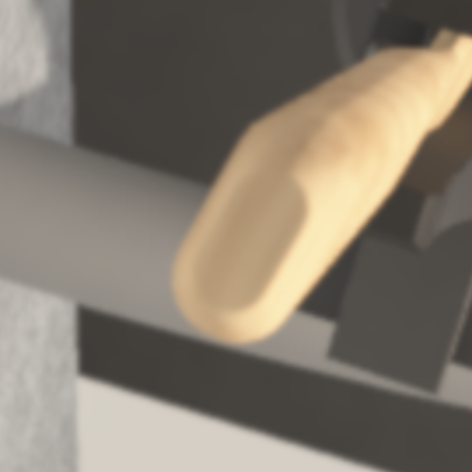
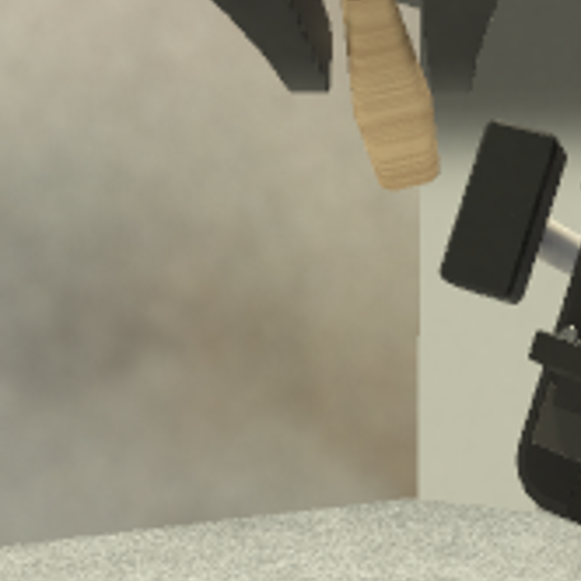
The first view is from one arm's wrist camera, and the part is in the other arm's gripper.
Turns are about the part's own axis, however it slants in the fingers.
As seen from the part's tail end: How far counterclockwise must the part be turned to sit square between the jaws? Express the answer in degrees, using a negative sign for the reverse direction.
-13

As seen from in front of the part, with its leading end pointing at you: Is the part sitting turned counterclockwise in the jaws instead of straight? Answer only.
no

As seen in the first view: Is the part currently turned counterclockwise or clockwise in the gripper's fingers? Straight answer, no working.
clockwise

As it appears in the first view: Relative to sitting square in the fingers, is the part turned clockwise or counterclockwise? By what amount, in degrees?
13 deg clockwise
